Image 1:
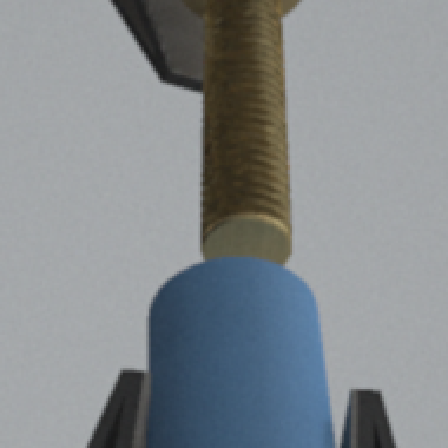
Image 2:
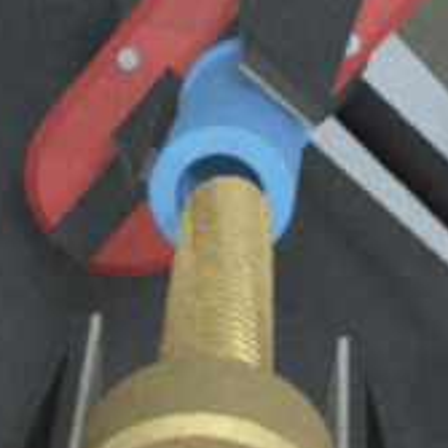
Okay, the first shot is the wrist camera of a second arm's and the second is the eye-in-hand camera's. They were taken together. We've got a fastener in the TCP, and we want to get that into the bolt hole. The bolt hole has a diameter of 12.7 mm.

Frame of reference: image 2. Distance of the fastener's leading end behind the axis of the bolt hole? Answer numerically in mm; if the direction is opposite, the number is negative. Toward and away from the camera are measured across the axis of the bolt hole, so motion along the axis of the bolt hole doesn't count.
-1.6
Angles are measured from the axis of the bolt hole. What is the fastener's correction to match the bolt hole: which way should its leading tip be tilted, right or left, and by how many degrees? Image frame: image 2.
Right, 3.9 degrees
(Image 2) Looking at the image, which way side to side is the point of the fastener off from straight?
Left
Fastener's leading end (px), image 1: (246, 250)
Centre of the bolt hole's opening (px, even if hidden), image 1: (232, 316)
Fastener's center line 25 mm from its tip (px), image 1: (244, 121)
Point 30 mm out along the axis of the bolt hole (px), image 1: (223, 160)
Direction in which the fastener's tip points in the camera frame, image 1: [-0.03, 0.77, -0.63]
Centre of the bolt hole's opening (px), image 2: (220, 196)
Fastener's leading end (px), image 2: (226, 217)
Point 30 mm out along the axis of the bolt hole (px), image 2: (194, 280)
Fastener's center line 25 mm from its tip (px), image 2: (220, 295)
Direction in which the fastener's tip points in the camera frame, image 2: [0.11, -0.41, 0.91]
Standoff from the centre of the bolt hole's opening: 10.9 mm
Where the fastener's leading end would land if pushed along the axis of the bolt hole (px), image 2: (234, 189)
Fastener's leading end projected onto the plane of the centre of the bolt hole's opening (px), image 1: (250, 312)
